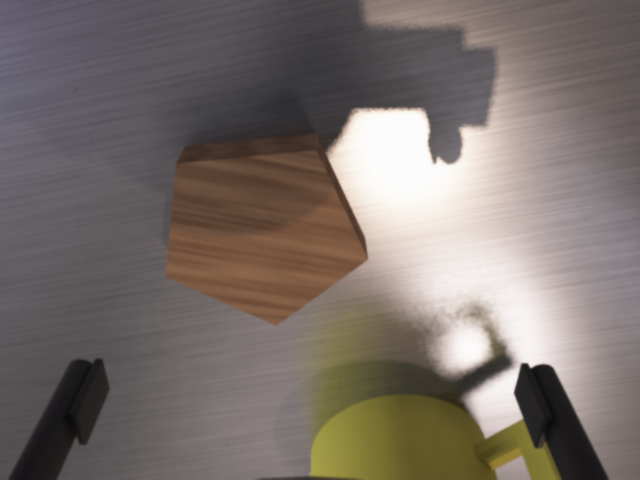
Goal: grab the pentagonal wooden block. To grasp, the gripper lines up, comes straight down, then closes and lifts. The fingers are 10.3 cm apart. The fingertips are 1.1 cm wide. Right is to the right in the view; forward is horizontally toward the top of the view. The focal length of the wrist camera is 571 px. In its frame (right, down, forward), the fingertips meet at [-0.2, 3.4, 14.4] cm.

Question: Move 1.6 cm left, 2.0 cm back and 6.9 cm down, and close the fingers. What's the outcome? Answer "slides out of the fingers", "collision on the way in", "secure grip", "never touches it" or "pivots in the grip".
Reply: slides out of the fingers

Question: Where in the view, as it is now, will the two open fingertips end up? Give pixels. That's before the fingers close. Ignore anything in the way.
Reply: [134, 279] and [410, 282]

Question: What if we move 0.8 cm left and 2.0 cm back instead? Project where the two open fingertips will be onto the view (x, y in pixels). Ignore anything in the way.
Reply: [92, 427] and [474, 431]
